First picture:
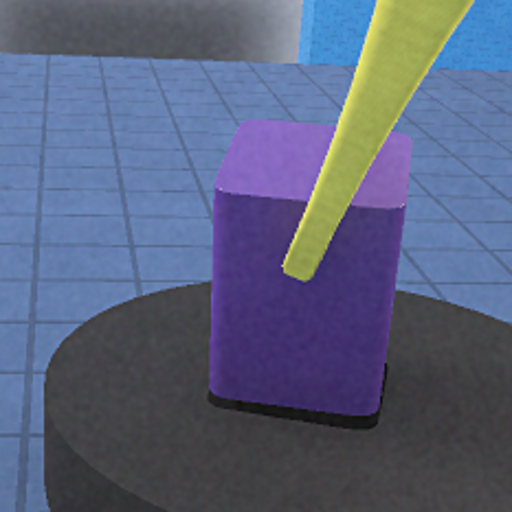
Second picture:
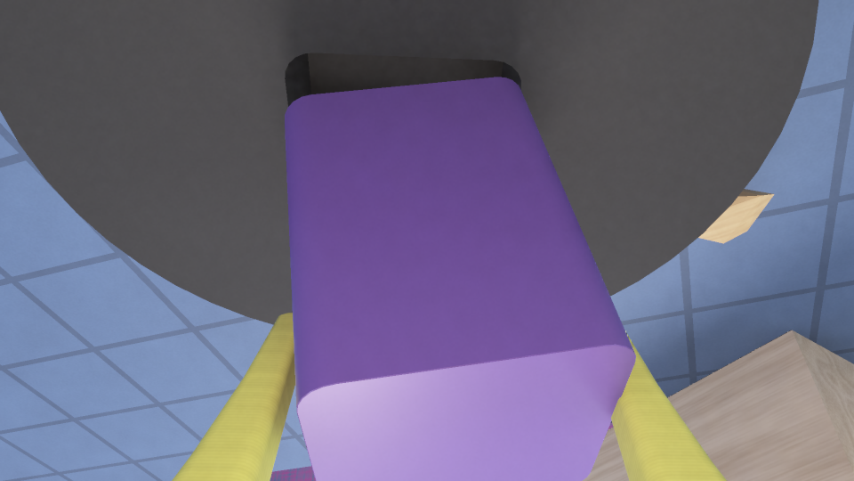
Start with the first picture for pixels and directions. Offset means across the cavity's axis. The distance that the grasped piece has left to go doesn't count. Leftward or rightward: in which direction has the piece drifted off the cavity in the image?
Leftward

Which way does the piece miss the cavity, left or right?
left

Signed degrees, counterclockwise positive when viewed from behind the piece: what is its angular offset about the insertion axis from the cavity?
+3

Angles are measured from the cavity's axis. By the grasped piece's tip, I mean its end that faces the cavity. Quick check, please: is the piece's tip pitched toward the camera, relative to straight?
No

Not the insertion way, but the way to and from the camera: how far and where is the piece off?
1 mm too close to the camera

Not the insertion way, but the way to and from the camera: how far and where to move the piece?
1 mm farther from the camera
